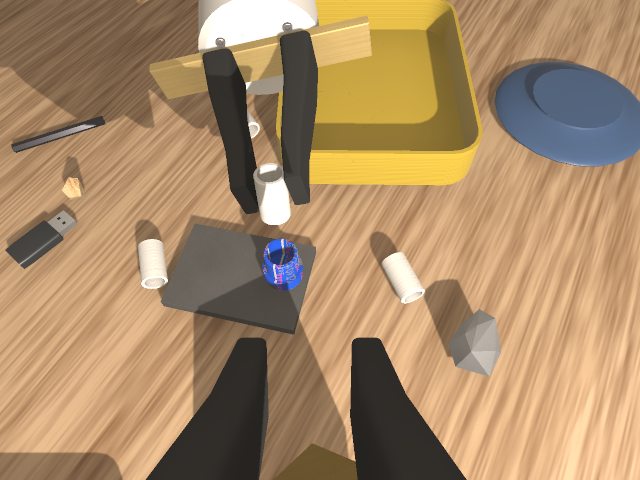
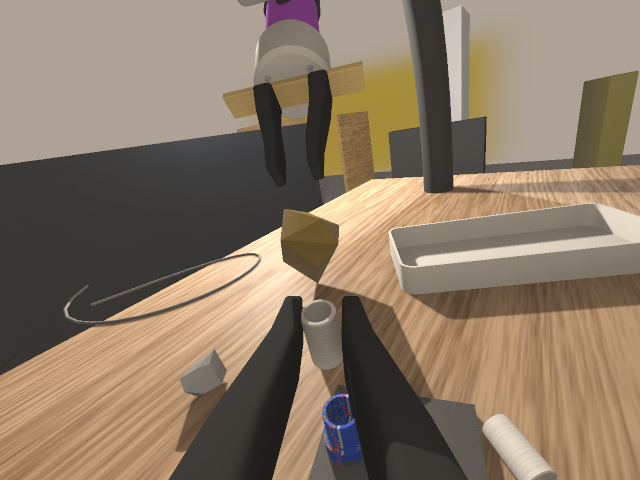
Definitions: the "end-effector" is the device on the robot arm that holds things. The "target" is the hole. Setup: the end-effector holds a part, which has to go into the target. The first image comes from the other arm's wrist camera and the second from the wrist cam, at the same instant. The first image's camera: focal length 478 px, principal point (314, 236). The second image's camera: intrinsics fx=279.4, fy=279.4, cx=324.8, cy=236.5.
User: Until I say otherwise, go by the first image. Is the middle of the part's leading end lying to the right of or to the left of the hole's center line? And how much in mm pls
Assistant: 0 mm
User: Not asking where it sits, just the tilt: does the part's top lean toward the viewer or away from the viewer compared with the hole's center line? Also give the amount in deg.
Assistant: Away, 8°
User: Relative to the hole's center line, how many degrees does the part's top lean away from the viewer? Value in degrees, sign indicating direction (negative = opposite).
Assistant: 8
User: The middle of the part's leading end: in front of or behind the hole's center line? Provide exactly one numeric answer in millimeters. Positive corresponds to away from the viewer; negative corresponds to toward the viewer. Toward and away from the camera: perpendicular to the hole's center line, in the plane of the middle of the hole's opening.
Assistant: 1
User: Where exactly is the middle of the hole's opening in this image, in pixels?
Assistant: (280, 252)
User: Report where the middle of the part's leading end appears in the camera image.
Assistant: (275, 213)
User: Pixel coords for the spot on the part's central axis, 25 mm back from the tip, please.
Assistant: (269, 173)
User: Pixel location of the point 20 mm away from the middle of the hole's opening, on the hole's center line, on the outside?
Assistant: (277, 232)
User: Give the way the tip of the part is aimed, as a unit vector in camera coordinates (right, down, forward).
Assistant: [0.04, 0.65, 0.76]
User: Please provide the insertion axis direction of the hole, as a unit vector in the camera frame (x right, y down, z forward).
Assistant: [0.02, 0.53, 0.85]
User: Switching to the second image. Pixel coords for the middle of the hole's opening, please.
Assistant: (340, 410)
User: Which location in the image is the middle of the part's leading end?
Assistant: (327, 354)
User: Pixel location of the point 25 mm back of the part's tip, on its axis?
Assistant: (317, 311)
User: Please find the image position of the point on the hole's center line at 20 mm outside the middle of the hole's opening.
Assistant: (334, 378)
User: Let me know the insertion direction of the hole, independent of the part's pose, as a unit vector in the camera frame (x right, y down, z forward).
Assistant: [0.17, 0.92, 0.35]
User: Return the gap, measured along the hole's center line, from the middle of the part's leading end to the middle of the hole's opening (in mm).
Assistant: 35 mm
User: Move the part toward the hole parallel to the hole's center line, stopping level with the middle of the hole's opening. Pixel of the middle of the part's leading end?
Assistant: (340, 411)
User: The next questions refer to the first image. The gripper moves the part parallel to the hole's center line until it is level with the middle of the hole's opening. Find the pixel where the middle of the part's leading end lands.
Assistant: (281, 251)
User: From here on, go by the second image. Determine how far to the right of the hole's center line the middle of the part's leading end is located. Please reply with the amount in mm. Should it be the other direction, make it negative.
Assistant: 0
